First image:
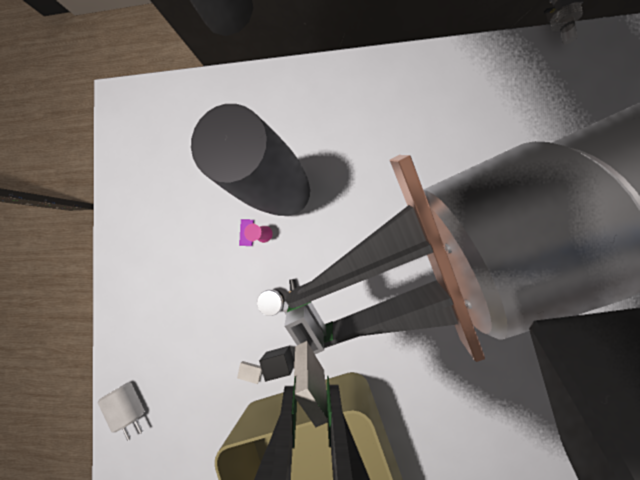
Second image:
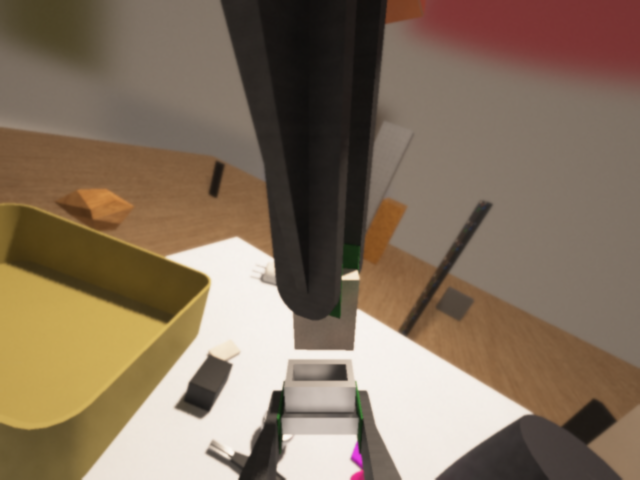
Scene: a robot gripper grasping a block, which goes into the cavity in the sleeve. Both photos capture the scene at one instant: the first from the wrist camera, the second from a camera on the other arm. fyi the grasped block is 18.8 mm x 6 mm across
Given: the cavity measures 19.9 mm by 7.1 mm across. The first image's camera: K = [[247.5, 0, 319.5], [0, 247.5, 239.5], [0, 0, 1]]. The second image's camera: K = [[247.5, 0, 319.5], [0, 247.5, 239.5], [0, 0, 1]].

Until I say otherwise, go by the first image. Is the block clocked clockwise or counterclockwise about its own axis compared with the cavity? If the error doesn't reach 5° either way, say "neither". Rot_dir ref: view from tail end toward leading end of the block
neither
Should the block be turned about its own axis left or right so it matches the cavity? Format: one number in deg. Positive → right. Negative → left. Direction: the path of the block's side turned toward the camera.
-1
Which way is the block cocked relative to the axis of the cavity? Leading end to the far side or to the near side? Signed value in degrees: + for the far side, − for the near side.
1
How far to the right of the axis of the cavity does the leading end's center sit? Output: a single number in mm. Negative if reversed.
3.0
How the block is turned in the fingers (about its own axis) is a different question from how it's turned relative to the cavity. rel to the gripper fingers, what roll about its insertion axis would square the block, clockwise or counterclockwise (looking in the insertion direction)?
clockwise
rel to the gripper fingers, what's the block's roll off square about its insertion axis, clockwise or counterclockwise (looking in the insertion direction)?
counterclockwise
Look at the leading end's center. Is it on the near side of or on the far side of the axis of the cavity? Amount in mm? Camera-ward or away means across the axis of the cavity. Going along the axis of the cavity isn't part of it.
3.2 mm to the near side
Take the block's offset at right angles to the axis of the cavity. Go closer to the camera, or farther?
Farther.
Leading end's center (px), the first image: (310, 358)
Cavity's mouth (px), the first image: (304, 338)
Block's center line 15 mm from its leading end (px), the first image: (310, 384)
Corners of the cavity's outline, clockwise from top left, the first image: (290, 327), (301, 322), (318, 349), (307, 354)
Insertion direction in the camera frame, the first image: [-0.03, -0.30, 0.95]
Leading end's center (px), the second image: (324, 343)
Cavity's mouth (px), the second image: (319, 372)
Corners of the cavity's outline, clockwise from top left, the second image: (293, 364), (346, 364), (348, 380), (291, 380)
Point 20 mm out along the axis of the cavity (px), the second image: (320, 328)
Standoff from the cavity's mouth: 17.6 mm
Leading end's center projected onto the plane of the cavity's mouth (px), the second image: (323, 382)
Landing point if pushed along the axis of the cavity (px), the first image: (310, 333)
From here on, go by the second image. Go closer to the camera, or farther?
Farther.
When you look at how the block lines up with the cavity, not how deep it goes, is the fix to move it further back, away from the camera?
Yes
